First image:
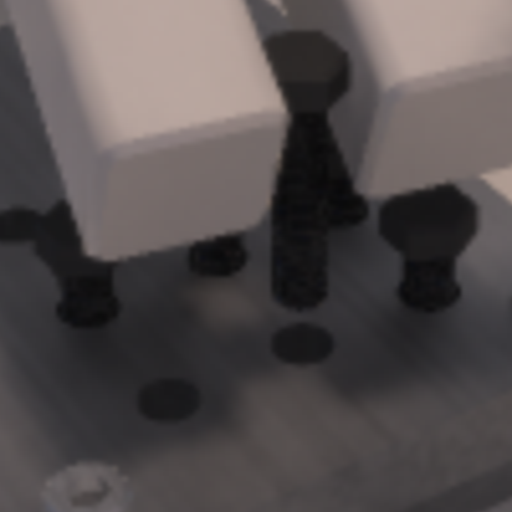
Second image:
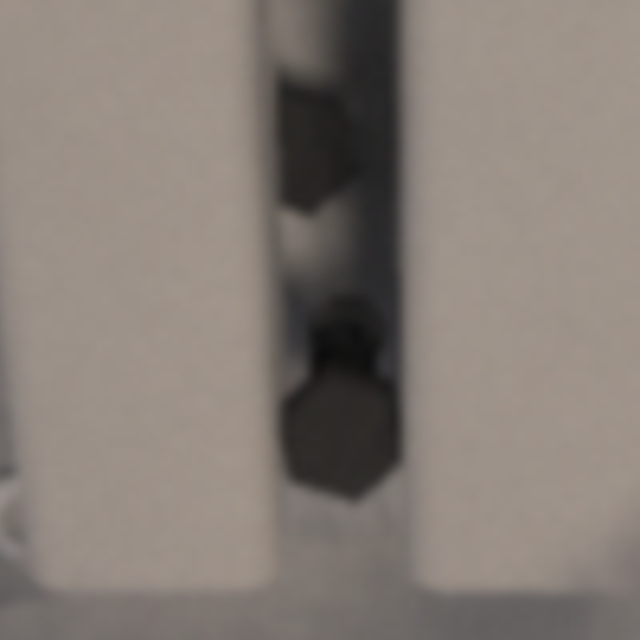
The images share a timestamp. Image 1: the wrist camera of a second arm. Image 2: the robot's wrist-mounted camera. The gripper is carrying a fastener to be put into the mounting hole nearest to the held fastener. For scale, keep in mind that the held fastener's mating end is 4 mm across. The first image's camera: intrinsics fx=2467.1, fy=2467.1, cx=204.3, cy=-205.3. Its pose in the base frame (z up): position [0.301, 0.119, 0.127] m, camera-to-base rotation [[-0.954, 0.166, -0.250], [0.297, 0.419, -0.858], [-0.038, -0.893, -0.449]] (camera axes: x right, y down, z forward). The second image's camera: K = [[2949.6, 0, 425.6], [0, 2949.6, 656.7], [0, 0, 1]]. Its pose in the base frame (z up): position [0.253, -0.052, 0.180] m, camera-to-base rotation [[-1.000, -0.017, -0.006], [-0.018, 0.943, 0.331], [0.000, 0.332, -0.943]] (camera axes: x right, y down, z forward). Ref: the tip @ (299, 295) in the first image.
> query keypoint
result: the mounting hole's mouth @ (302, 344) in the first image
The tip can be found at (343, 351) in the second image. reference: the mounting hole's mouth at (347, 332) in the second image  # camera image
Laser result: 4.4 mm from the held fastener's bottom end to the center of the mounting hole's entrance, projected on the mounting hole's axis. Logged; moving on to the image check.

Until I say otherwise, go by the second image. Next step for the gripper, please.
It's lined up and straight, so push it straight in.
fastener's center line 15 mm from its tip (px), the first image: (299, 115)
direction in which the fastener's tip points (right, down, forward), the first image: [0.02, 0.90, 0.43]
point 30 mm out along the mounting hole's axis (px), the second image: (331, 473)
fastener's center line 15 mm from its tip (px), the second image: (342, 415)
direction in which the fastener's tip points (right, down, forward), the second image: [-0.02, -0.32, 0.95]
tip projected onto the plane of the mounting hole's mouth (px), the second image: (345, 333)
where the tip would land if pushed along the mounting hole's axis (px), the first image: (301, 345)
